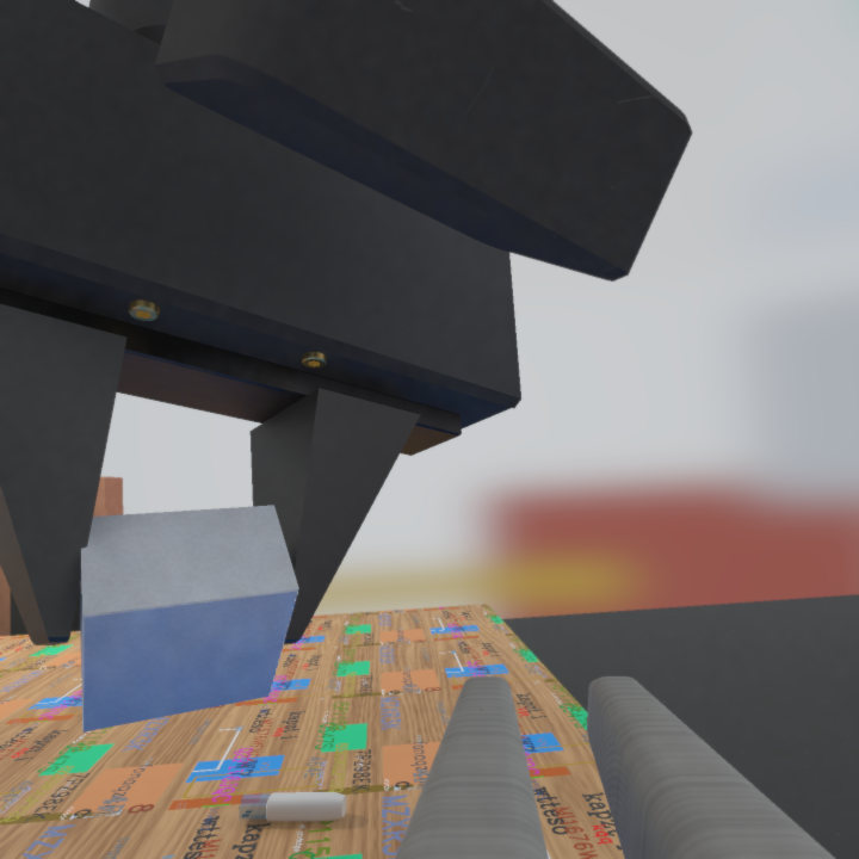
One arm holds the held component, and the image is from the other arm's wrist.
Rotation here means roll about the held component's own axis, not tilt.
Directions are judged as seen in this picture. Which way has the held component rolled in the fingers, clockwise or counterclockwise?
Counterclockwise

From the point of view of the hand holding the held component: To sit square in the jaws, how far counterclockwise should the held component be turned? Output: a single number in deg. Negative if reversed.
+15.7

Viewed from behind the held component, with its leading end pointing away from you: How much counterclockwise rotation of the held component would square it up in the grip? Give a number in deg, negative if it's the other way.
+15.7
